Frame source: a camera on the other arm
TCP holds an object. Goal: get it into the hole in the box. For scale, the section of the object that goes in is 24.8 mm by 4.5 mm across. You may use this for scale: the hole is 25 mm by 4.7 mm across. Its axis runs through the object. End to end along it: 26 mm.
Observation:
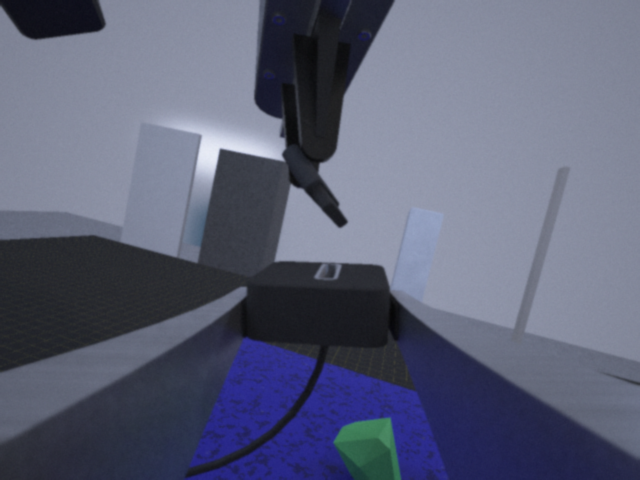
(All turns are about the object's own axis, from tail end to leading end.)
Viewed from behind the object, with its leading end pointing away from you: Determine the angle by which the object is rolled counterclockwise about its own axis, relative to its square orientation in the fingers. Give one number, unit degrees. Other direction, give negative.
-24.8

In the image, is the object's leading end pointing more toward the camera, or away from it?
toward

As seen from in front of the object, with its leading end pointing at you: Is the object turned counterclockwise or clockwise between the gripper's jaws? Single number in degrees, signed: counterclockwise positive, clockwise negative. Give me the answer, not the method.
24.8

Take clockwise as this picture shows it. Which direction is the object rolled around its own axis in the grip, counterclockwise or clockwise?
counterclockwise

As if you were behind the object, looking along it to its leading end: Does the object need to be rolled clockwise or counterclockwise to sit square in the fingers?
counterclockwise
